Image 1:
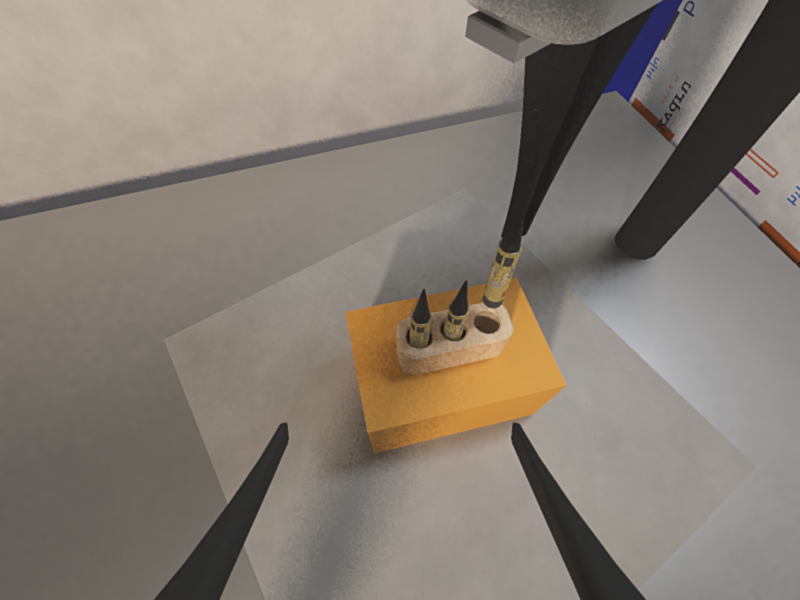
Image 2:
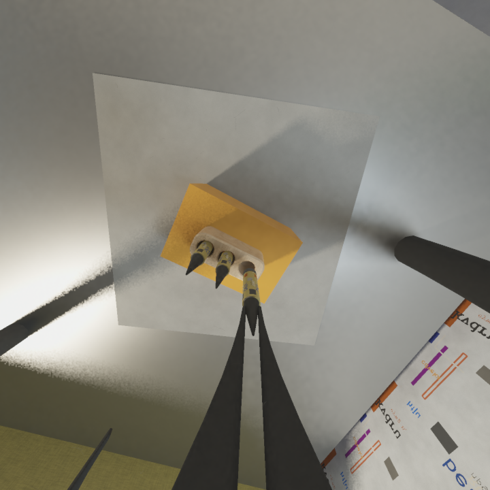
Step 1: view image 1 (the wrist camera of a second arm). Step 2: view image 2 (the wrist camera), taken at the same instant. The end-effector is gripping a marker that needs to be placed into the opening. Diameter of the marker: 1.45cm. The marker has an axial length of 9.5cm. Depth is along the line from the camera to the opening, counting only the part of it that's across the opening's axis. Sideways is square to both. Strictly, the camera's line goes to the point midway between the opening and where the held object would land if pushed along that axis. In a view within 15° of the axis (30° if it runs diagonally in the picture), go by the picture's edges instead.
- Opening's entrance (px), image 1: (487, 321)
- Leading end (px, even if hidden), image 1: (492, 301)
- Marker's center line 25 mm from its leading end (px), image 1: (498, 280)
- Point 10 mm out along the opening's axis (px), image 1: (489, 315)
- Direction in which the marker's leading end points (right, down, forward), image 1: [0.01, 0.56, 0.83]
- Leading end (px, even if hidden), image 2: (249, 273)
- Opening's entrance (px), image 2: (246, 269)
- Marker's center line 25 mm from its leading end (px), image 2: (250, 284)
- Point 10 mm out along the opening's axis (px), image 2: (246, 272)
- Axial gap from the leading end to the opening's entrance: 21.8 mm
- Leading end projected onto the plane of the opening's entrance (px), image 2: (249, 265)
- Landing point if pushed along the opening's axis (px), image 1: (486, 315)
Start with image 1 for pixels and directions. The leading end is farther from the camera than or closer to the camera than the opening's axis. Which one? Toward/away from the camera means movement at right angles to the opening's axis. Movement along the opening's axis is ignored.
Farther
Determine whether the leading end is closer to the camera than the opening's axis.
No
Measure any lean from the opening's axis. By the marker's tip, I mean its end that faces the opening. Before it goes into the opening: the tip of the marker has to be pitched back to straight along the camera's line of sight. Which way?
Away from the lens
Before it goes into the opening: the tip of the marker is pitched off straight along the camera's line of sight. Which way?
Toward the lens
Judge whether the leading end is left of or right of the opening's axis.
Left
